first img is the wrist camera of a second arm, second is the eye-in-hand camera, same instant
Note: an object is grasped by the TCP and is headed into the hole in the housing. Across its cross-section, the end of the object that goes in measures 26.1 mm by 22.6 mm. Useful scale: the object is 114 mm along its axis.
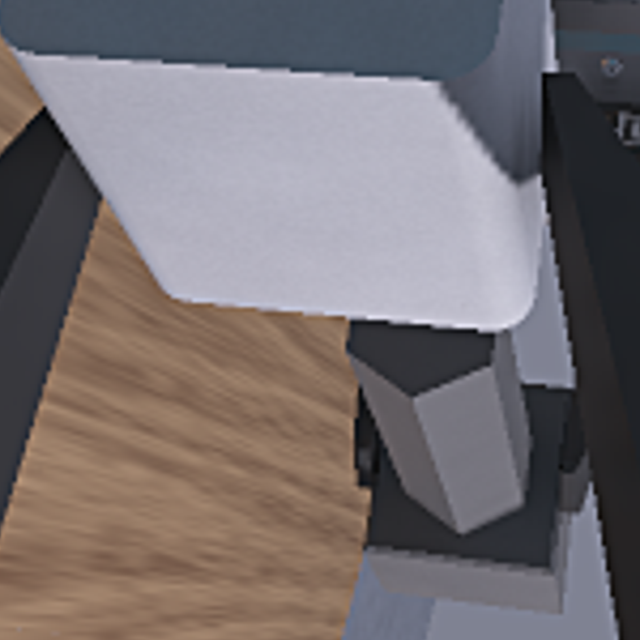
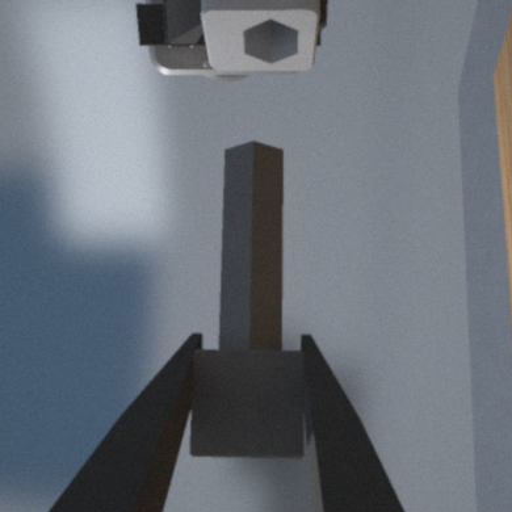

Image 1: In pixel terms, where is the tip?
(423, 316)
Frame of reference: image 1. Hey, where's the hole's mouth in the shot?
(327, 173)
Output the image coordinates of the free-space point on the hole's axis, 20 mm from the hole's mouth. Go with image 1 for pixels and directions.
(350, 238)
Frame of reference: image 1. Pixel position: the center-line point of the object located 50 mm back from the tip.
(454, 419)
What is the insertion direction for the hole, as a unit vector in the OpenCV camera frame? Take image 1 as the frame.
[-0.15, -0.51, -0.85]
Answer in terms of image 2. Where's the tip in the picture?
(254, 157)
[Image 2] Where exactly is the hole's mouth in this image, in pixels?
(270, 42)
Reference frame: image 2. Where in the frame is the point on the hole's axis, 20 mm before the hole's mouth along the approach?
(270, 85)
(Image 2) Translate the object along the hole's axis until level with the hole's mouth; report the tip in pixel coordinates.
(257, 38)
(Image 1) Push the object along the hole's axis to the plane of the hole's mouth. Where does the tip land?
(375, 157)
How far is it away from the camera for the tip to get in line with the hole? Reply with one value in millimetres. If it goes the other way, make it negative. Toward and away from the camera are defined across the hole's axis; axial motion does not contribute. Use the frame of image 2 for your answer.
2
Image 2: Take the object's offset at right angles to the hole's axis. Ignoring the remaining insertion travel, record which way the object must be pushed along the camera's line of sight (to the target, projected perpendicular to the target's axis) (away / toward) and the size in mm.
Away, 2 mm
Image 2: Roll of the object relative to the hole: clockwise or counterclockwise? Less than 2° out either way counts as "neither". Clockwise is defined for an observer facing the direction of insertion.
neither
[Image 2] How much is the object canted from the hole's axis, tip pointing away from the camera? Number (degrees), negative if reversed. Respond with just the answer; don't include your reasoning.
0.0
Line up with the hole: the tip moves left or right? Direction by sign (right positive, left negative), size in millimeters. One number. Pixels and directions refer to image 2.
6
